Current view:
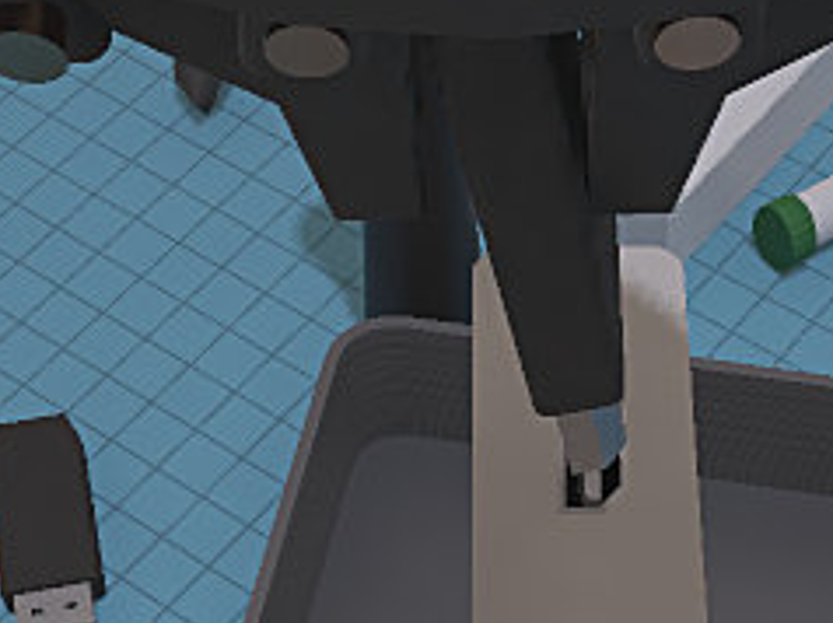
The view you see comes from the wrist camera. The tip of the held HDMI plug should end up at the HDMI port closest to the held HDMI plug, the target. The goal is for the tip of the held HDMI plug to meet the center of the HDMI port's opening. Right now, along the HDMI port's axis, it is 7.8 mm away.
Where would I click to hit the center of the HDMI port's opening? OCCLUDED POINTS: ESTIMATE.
(591,441)

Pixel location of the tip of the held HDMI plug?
(597,402)

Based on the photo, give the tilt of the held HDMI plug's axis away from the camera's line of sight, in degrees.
43°

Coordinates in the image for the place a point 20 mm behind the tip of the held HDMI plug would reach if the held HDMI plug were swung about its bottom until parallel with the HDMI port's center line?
(609,191)

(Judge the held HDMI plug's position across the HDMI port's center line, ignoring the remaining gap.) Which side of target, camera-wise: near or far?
Near.

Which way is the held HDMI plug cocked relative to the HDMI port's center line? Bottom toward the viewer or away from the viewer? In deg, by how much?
Away, 2°

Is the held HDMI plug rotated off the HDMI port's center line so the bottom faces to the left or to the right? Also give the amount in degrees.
Right, 12°

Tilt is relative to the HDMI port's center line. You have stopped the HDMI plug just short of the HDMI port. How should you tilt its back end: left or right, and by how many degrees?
Right, 12°
